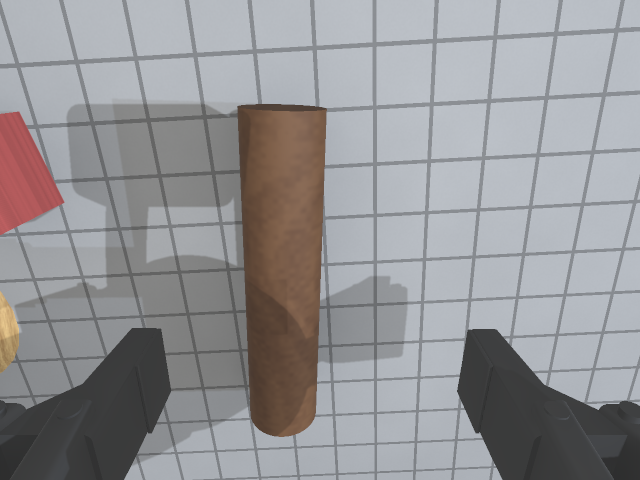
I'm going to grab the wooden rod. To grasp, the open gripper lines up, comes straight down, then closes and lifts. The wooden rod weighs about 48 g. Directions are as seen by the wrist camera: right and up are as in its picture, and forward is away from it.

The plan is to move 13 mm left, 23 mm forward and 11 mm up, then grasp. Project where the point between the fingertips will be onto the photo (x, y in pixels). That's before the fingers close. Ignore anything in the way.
(278, 307)

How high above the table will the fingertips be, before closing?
32 mm

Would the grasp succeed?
No.

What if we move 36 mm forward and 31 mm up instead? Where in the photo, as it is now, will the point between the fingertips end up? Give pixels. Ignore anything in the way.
(317, 247)

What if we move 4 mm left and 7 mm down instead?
(300, 385)

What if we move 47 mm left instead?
(148, 360)

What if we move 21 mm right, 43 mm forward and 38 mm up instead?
(371, 230)
